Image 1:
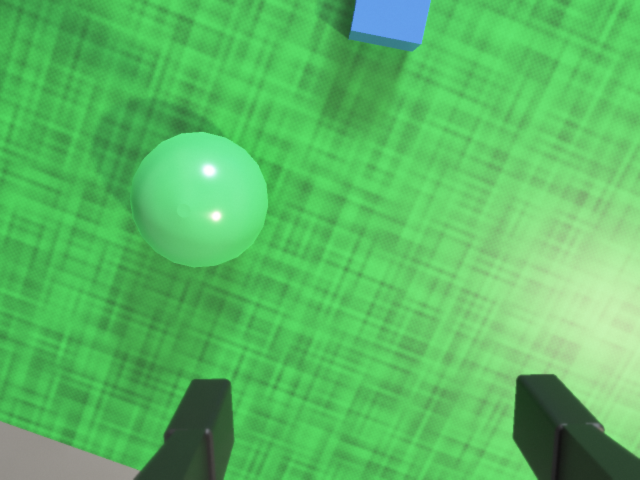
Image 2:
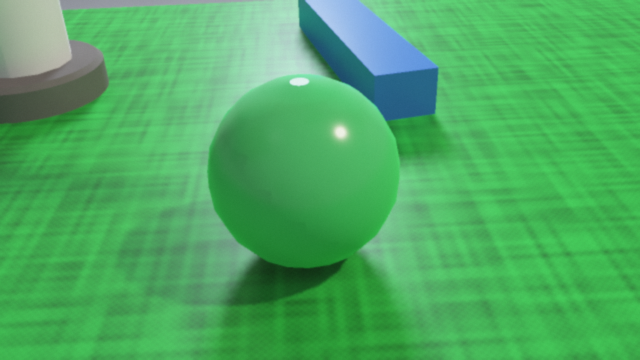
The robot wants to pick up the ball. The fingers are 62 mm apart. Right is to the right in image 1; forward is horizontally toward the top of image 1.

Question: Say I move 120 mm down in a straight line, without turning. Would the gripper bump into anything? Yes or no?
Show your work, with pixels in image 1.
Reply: Path of the gripper's tip: (373, 409) to (347, 267)
Height above the table: 197 mm to 77 mm
Nothing is in the way.
Answer: No
